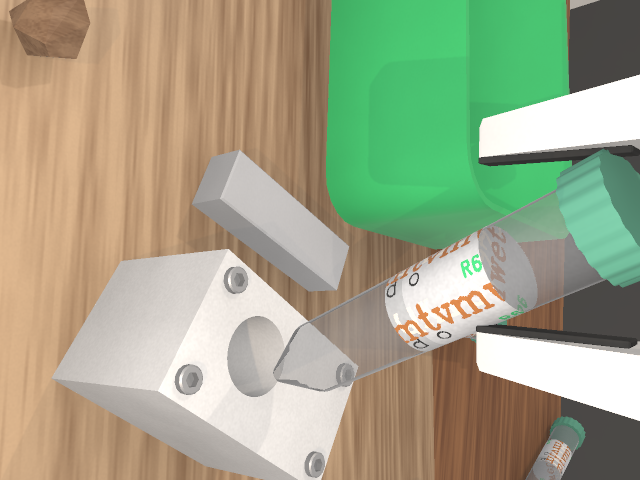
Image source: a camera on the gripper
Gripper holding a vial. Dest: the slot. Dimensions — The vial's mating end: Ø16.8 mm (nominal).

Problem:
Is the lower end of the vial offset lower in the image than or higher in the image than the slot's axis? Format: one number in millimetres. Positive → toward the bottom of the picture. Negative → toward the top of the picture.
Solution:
4.1
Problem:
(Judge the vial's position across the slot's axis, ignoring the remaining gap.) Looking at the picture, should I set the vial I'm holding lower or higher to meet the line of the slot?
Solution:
higher
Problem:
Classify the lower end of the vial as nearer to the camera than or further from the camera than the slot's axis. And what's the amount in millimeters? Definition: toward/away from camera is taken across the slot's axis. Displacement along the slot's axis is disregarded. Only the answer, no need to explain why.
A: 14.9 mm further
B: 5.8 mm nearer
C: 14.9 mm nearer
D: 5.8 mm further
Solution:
D
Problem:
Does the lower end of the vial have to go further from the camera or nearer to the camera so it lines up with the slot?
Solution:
Nearer
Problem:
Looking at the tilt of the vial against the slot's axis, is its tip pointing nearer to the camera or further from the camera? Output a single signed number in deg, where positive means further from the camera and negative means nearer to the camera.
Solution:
9
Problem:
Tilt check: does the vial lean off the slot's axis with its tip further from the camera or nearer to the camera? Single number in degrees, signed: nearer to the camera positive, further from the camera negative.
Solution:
-9
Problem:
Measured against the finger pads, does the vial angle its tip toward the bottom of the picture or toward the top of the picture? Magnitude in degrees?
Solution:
Down, 25 degrees
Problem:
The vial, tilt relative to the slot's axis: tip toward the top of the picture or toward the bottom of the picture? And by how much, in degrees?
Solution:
Down, 18 degrees
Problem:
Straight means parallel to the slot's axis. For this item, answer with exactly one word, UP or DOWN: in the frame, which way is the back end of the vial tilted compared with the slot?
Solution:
UP
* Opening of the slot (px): (257, 356)
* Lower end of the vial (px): (279, 374)
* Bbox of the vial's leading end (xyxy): [273, 366, 286, 382]
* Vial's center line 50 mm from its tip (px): (427, 305)
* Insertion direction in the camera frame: [-0.76, 0.08, 0.64]
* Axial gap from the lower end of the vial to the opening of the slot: 2.7 mm
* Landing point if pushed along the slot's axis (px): (272, 373)
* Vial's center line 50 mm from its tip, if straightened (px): (459, 387)
